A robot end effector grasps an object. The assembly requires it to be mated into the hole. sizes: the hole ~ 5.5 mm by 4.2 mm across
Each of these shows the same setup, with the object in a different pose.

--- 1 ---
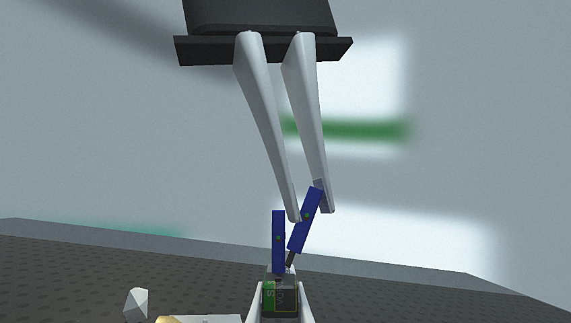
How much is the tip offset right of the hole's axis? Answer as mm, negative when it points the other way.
5.5
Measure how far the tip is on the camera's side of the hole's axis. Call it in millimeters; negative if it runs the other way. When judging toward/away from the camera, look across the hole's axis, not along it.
-1.1

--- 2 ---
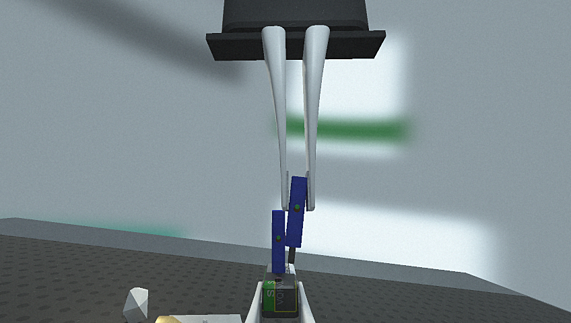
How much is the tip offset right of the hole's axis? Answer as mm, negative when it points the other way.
7.5
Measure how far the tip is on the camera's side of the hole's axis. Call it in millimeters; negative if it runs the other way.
4.7

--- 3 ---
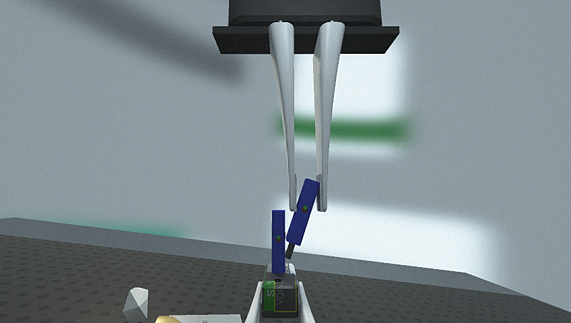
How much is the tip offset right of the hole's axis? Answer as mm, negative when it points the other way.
5.7
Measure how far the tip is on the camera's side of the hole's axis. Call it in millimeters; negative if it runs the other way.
-2.7

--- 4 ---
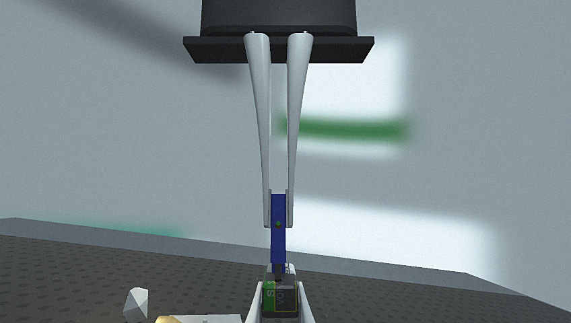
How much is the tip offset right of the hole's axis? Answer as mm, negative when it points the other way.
0.0
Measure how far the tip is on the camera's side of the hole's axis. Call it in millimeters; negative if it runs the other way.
0.0

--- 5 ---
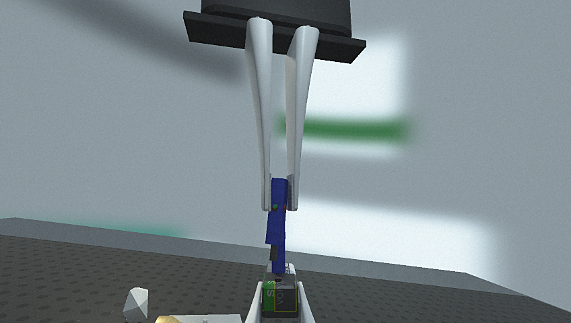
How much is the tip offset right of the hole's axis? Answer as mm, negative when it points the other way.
-3.2
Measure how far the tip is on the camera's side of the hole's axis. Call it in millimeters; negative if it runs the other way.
-2.2

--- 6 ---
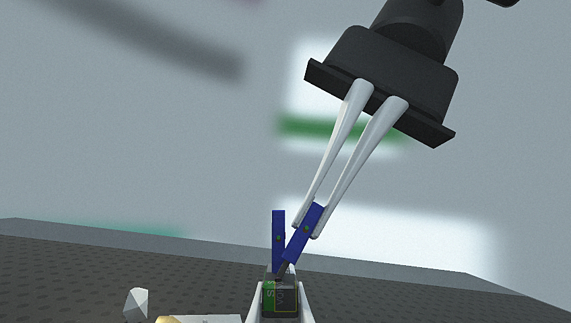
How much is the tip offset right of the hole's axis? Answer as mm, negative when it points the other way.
0.5
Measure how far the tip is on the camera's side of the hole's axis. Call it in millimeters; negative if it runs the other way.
-2.0

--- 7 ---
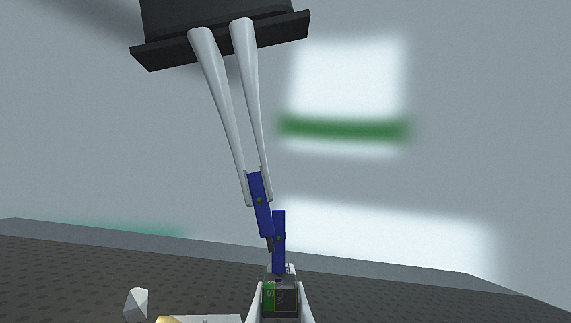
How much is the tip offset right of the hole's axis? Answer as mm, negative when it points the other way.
-3.9
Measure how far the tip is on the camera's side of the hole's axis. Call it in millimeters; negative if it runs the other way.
-2.2

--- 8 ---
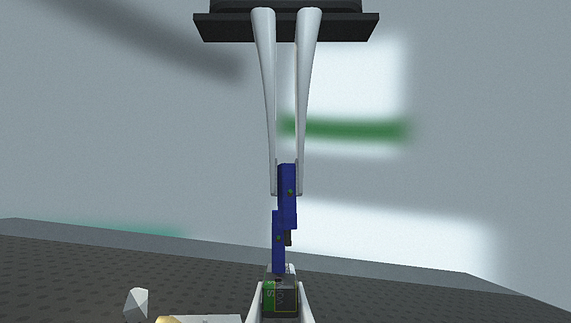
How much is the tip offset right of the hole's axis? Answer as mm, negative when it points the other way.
5.7
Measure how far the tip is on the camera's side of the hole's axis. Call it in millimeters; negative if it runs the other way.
0.3
